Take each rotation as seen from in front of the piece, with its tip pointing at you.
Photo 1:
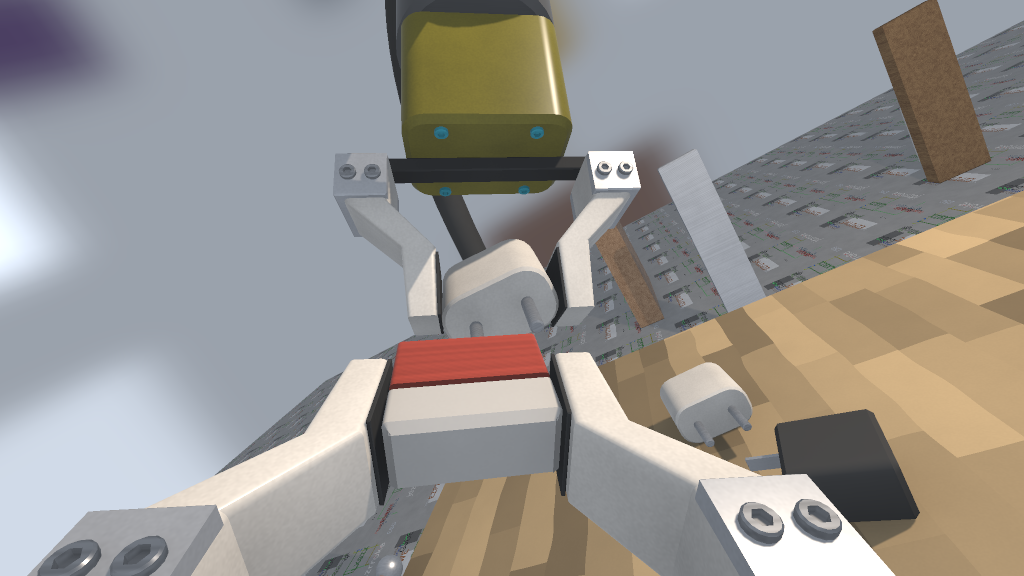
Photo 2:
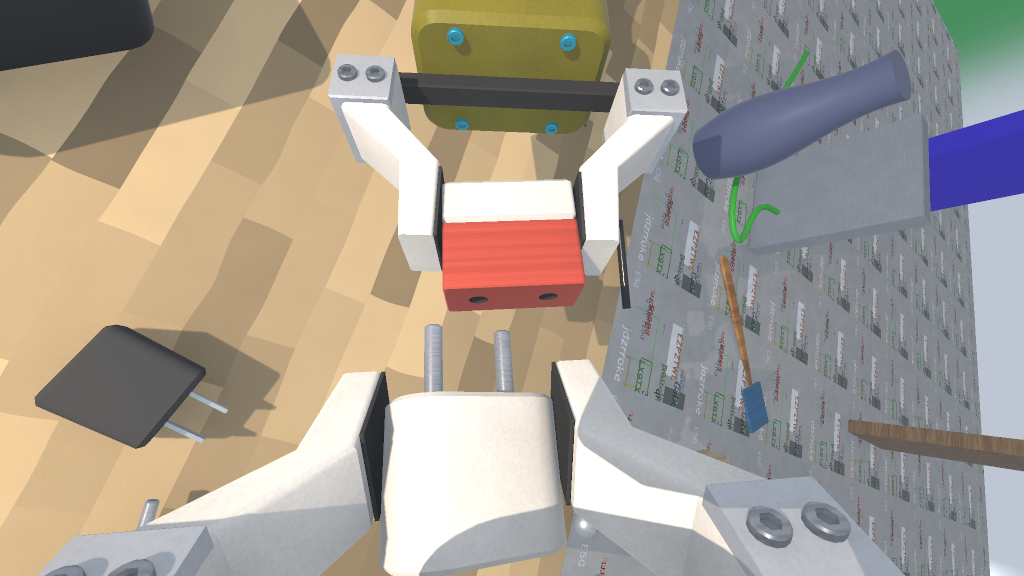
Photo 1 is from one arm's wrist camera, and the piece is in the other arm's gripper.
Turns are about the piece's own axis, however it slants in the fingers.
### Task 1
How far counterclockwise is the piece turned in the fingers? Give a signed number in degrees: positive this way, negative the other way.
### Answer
25
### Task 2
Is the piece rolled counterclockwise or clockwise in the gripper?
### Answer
counterclockwise
